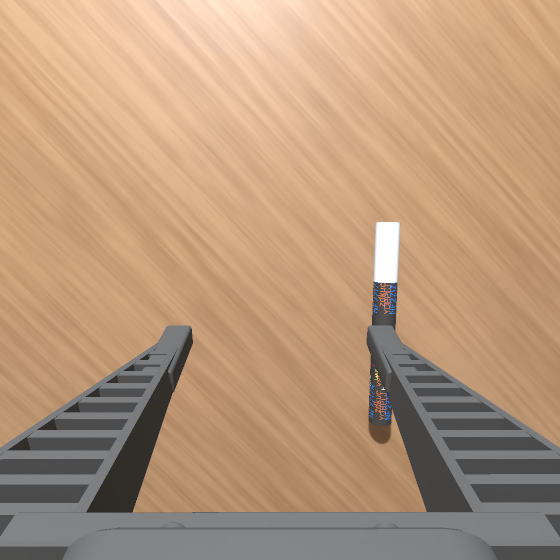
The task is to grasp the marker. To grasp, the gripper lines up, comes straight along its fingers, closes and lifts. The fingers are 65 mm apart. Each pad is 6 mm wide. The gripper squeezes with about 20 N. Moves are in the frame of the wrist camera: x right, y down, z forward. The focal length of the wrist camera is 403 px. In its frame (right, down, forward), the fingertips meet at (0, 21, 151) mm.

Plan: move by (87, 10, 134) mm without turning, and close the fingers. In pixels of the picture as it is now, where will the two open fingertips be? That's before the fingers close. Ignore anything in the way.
(357, 322) and (449, 322)

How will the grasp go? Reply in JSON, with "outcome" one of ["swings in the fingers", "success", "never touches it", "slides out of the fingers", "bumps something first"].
{"outcome": "success"}
